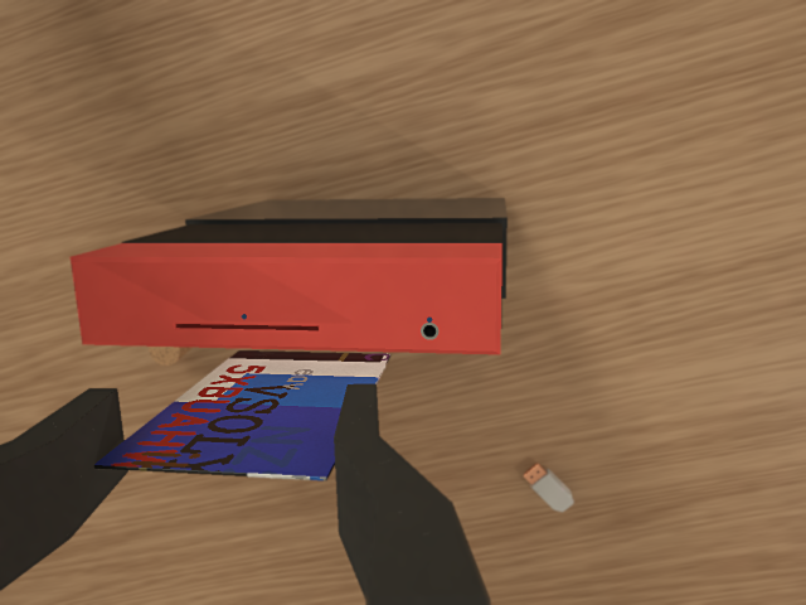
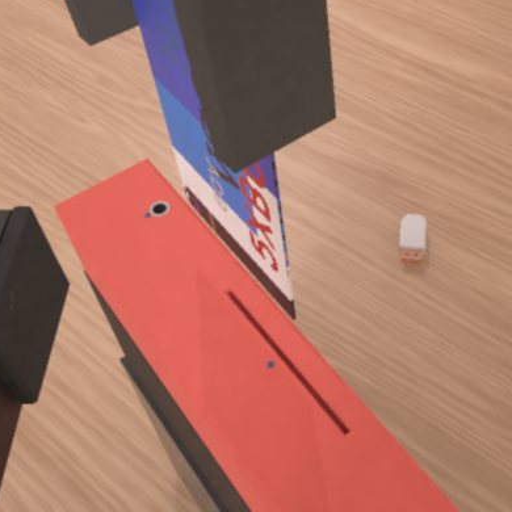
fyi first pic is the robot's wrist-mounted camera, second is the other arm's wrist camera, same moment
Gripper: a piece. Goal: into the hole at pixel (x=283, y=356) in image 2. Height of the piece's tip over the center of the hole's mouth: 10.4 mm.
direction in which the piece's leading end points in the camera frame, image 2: [0.03, 0.66, 0.75]
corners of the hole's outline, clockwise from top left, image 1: [176, 324], [315, 326], [316, 331], [177, 328]
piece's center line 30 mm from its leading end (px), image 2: [222, 183]
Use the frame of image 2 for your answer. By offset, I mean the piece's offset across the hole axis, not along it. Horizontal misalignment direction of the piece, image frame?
left
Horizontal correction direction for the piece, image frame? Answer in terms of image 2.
right
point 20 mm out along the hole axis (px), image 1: [223, 343]
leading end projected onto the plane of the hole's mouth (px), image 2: [242, 277]
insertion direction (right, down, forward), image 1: [0.14, -0.23, 0.96]
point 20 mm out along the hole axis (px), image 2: [276, 315]
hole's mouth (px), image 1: [245, 327]
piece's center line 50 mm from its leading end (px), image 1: [263, 409]
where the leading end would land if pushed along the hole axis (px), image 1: [321, 344]
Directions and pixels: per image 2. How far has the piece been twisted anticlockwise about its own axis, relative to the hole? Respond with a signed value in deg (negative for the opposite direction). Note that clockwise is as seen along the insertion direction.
0
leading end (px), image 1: [313, 353]
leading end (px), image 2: [238, 256]
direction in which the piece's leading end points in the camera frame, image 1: [0.14, -0.23, 0.96]
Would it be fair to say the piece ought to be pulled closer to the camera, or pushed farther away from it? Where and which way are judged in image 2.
pulled
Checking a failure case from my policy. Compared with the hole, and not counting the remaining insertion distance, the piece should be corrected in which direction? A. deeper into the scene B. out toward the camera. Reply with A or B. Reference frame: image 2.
B
